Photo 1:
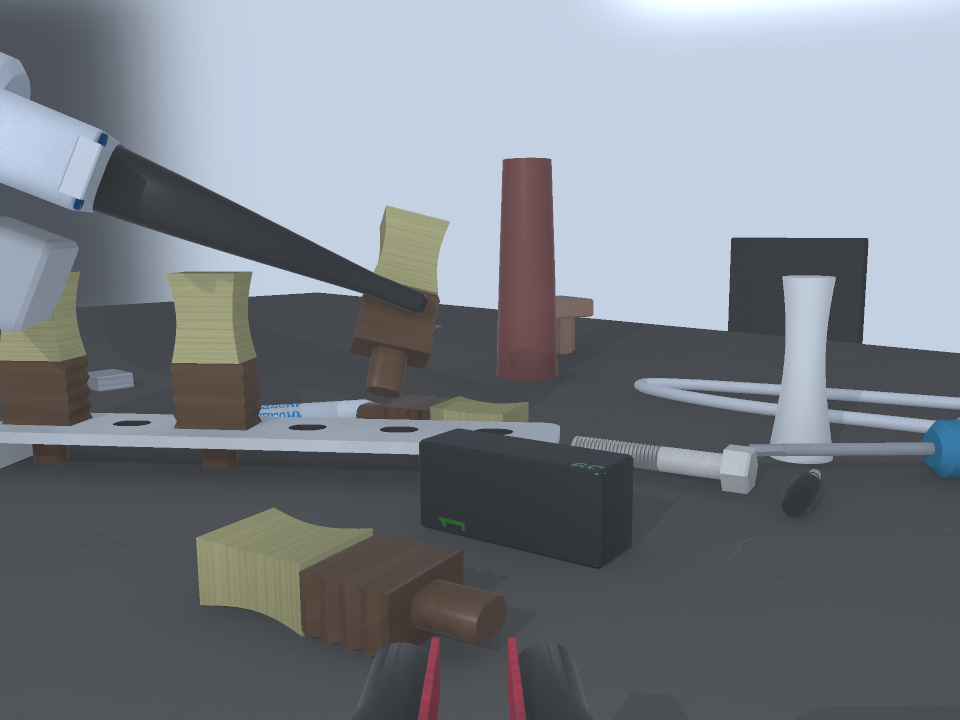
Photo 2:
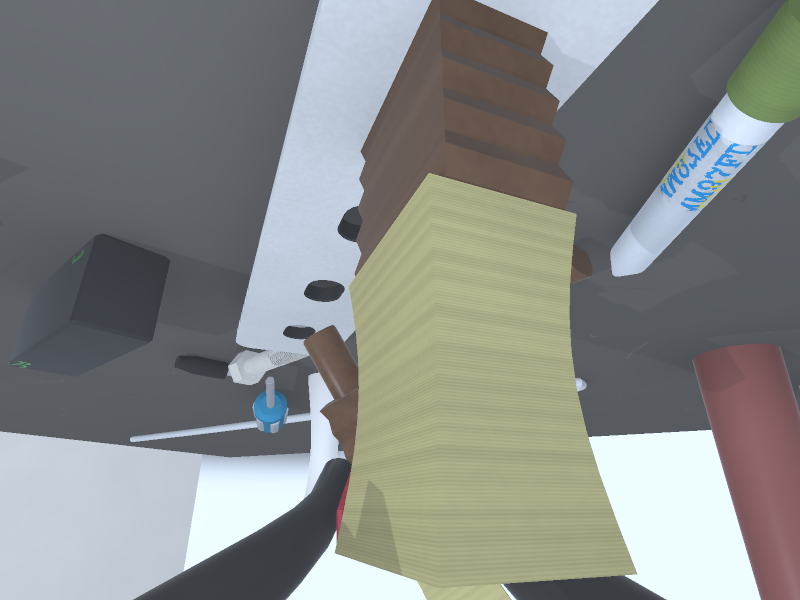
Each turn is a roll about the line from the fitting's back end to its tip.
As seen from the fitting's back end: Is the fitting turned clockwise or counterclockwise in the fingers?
clockwise
